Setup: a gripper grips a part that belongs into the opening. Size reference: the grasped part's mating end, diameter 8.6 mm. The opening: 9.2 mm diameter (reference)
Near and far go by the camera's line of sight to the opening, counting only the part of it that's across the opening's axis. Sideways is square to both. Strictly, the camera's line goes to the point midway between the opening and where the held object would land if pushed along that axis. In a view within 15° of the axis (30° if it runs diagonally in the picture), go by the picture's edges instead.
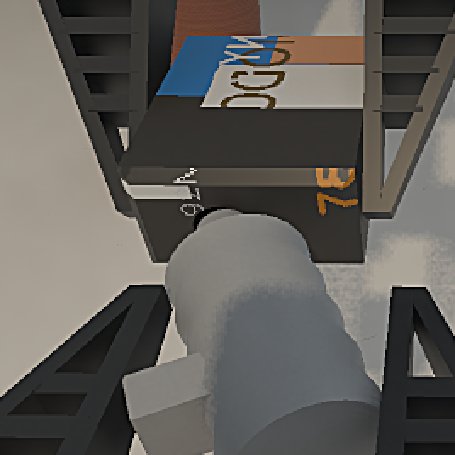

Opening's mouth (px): (222, 229)
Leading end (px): (223, 230)
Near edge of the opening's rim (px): (229, 209)
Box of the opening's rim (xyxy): [193, 207, 251, 251]
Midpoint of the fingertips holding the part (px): (280, 298)
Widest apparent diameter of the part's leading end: 53 px
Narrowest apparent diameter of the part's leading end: 41 px
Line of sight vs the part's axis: 38°
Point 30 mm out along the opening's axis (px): (172, 377)
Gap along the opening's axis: 2 mm
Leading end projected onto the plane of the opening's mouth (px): (225, 222)
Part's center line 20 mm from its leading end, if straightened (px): (191, 324)
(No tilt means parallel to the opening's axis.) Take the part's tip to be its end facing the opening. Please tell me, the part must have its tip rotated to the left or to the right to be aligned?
To the right.
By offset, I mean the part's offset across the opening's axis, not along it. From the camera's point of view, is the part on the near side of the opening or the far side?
The near side.
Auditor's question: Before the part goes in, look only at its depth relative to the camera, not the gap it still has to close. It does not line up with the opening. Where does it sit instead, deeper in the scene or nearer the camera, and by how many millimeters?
Nearer the camera, 2 mm
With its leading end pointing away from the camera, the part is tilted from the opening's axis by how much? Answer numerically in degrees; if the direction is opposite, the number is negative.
12
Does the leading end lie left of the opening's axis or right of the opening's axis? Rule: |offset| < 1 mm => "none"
none
